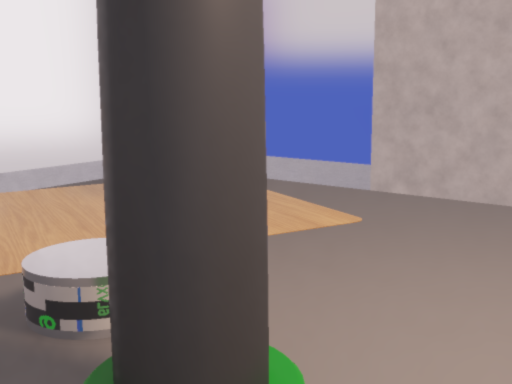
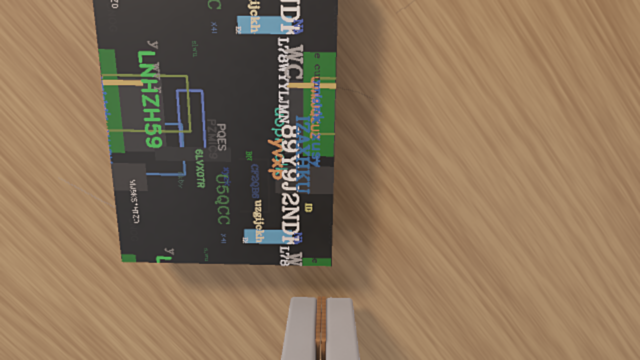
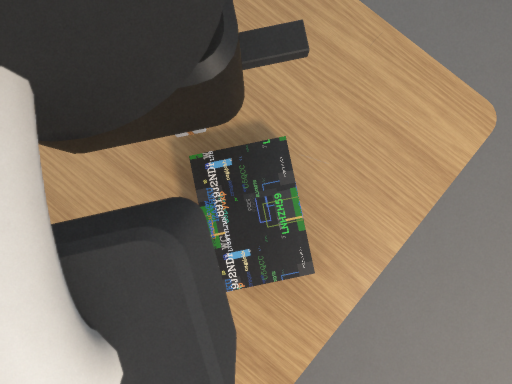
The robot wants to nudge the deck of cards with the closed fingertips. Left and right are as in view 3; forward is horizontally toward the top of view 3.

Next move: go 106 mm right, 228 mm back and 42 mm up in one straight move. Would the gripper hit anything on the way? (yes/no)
yes
